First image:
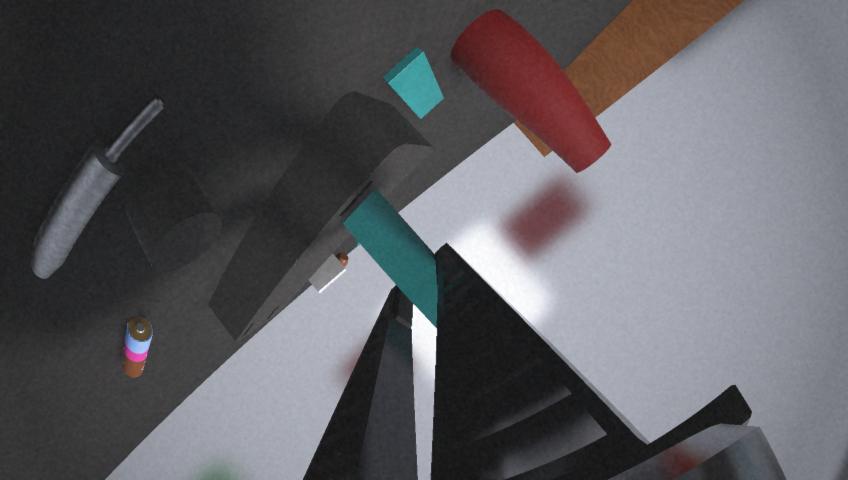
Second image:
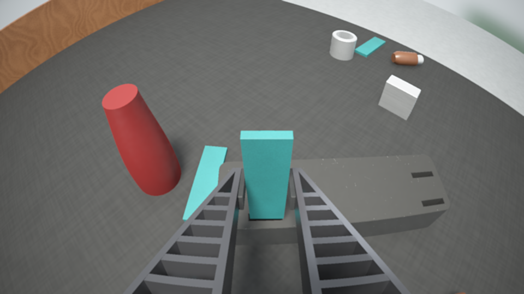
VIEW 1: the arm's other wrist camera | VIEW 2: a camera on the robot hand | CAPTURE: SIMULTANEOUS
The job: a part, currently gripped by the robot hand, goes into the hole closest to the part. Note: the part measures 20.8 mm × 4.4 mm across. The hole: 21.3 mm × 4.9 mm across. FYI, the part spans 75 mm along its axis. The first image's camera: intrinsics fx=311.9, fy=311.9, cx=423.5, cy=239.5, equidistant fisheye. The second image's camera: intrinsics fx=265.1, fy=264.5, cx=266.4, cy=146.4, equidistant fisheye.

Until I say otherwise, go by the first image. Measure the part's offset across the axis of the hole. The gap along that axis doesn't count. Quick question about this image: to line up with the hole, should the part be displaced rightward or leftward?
It should be displaced rightward.
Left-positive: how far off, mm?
1.2 mm
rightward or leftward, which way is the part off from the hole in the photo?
leftward
